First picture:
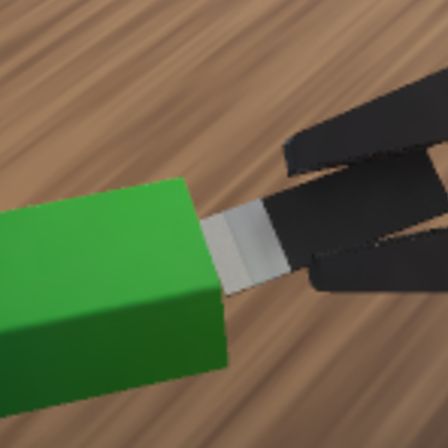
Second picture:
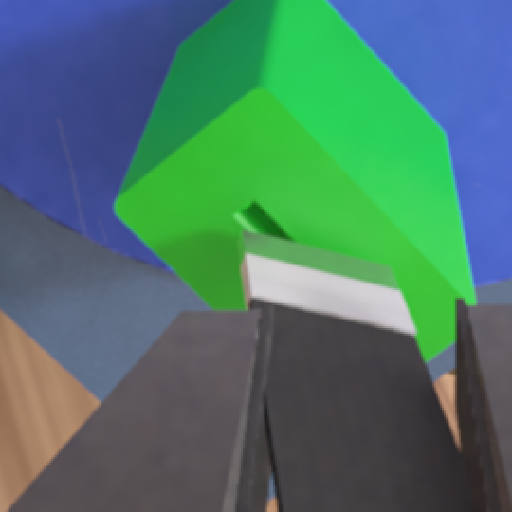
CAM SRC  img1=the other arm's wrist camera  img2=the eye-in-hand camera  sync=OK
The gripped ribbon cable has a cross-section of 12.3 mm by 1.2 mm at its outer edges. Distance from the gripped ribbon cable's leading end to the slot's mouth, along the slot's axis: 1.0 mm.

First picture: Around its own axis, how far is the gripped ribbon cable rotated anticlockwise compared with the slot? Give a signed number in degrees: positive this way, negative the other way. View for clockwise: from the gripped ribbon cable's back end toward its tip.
30
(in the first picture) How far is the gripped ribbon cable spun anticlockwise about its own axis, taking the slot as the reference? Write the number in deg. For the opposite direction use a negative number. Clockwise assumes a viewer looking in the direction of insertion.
30
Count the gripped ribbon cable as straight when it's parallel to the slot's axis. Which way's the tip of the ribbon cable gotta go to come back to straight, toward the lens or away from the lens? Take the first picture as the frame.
Toward
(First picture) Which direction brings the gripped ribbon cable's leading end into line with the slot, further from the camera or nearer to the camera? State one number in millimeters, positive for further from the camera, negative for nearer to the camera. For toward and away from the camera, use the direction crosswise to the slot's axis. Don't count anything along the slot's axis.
1
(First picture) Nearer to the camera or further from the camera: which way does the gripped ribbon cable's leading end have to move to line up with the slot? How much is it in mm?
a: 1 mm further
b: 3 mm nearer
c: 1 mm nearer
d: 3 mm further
a
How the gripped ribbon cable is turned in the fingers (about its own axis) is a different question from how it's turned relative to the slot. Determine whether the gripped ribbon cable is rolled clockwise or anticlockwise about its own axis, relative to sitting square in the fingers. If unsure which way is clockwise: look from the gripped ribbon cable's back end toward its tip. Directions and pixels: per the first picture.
clockwise
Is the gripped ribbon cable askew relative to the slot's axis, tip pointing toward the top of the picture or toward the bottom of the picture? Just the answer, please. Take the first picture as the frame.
down
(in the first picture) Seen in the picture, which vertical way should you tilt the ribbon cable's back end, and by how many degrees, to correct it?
Down, 9°
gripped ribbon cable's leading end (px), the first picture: (211, 259)
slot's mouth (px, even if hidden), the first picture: (205, 269)
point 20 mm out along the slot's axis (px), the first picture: (336, 242)
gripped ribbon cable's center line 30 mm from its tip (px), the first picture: (400, 188)
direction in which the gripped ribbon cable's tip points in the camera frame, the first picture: [-0.92, 0.33, -0.20]
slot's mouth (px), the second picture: (299, 264)
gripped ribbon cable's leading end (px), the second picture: (314, 254)
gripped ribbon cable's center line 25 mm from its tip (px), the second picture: (368, 453)
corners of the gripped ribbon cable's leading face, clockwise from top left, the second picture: (242, 229), (390, 266), (385, 279), (237, 243)
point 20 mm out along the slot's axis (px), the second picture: (286, 426)
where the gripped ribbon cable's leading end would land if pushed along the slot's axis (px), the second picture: (315, 248)
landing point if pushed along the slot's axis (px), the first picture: (204, 261)
